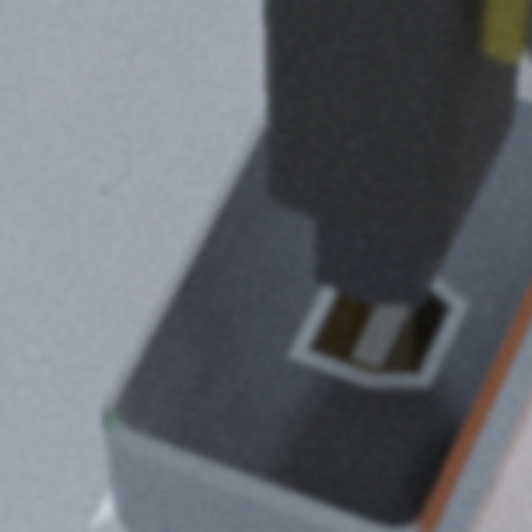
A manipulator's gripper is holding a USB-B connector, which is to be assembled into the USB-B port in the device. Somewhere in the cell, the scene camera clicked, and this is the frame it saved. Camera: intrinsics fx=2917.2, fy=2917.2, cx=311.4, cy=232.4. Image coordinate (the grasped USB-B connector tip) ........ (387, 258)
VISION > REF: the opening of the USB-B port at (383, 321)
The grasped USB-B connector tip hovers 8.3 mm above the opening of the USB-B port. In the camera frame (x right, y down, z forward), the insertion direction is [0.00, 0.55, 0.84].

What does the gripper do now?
It's lined up and straight, so slide it straight in.
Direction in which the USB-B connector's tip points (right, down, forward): [0.00, 0.55, 0.84]
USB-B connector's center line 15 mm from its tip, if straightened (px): (392, 132)
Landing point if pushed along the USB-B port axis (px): (385, 322)
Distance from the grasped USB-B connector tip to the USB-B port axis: 0 mm
